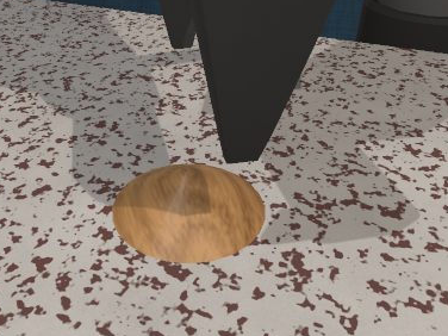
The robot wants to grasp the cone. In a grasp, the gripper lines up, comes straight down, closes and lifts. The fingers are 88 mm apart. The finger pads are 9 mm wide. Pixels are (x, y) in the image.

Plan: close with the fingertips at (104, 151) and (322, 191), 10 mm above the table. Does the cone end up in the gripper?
No.
